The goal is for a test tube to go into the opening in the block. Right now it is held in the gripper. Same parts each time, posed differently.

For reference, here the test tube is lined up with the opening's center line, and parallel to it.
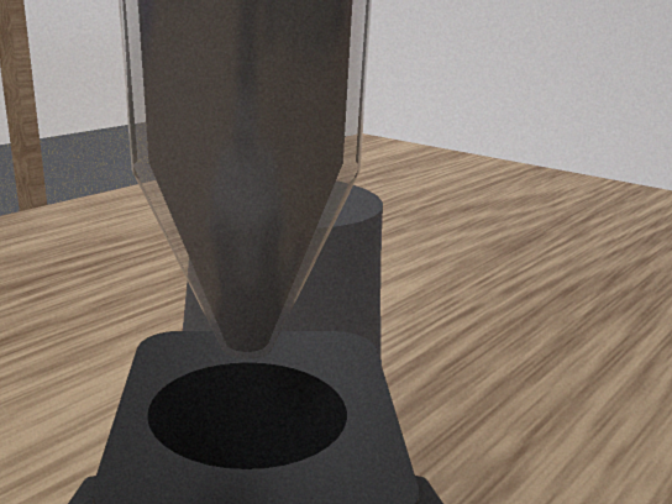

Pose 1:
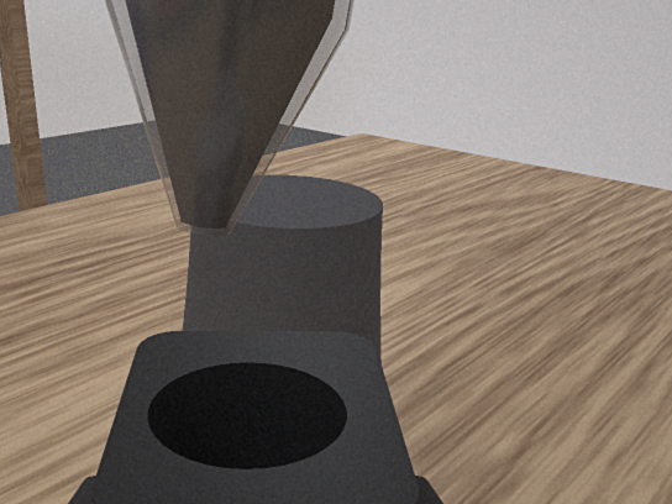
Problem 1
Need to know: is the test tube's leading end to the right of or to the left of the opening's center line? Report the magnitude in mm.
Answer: Left, 5.4 mm

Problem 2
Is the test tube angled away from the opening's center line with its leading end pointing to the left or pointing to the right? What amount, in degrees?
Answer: Left, 8°
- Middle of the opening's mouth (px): (247, 409)
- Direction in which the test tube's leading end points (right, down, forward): [-0.14, 0.90, 0.42]

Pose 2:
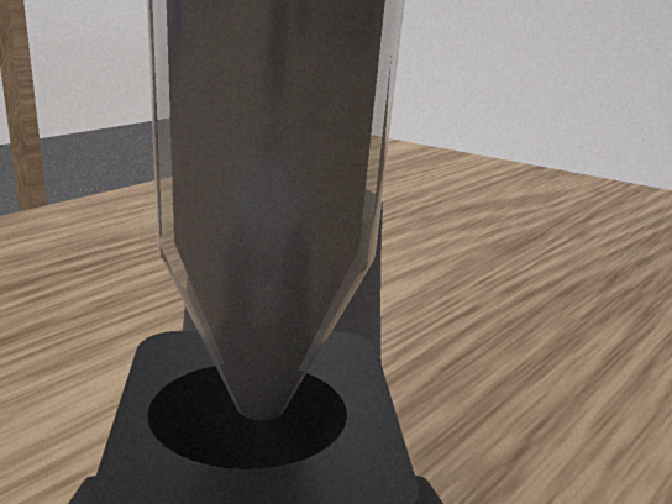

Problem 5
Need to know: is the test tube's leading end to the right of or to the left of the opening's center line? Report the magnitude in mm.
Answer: Right, 1.9 mm

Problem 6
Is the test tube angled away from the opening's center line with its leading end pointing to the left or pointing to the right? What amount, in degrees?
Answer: Left, 1°
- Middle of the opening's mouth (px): (247, 409)
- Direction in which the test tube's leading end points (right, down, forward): [-0.03, 0.86, 0.52]

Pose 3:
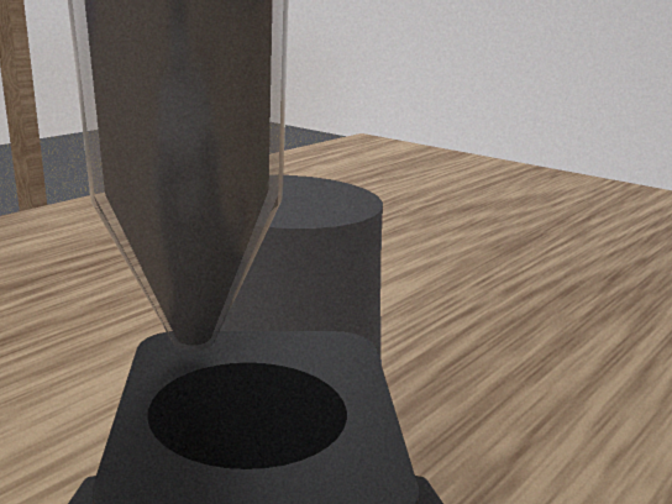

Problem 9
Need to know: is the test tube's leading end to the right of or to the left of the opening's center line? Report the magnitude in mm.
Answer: Left, 7.8 mm

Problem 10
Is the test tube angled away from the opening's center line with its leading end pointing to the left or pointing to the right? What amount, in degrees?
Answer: 0°
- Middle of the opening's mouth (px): (247, 409)
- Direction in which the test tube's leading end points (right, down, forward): [-0.01, 0.84, 0.55]

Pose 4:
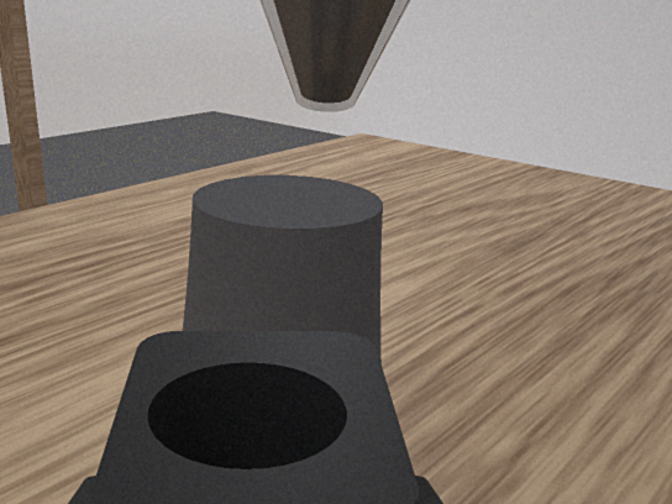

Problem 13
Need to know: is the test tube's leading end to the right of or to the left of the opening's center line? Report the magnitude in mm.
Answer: Right, 9.2 mm

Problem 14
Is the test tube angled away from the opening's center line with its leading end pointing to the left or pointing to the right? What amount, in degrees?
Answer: Left, 1°
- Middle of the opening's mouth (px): (247, 409)
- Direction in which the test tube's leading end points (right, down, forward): [-0.02, 0.77, 0.64]

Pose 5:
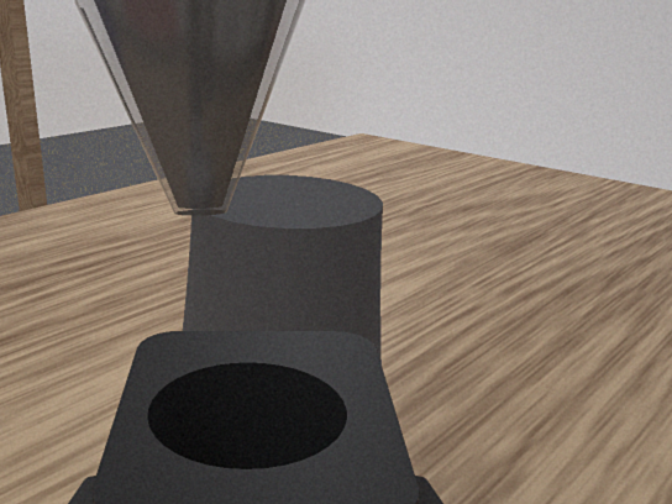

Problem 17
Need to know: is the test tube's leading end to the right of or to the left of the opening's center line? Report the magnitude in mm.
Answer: Left, 5.8 mm

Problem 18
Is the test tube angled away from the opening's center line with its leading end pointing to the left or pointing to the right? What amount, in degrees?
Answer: Right, 1°
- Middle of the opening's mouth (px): (247, 409)
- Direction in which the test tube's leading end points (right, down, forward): [0.02, 0.95, 0.32]

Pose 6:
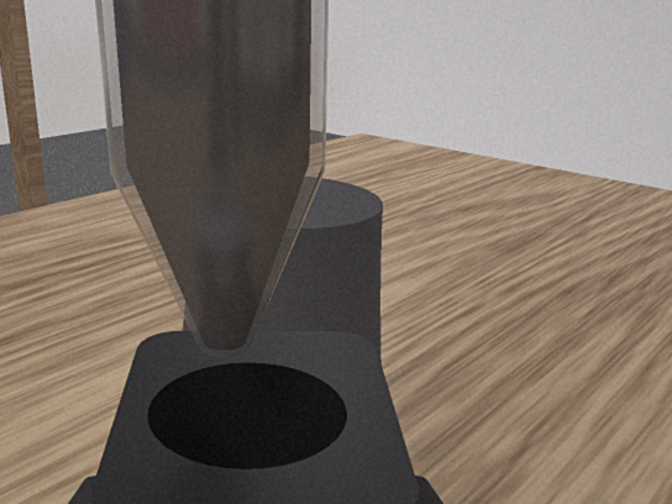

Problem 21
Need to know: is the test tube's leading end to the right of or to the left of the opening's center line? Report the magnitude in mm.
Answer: Left, 3.1 mm

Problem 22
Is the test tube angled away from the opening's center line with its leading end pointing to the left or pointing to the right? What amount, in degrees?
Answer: Right, 1°
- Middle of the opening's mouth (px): (247, 409)
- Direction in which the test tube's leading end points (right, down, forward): [0.02, 0.92, 0.39]
